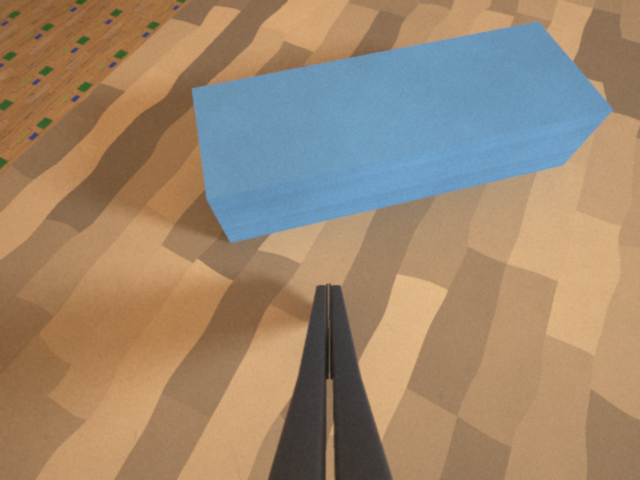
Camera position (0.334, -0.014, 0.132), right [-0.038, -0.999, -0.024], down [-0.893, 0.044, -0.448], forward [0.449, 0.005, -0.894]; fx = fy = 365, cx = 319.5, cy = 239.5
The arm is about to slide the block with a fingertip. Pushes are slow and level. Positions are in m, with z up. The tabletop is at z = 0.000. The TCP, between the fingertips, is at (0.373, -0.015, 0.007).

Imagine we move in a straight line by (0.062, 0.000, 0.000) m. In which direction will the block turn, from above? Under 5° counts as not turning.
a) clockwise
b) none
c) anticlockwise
a
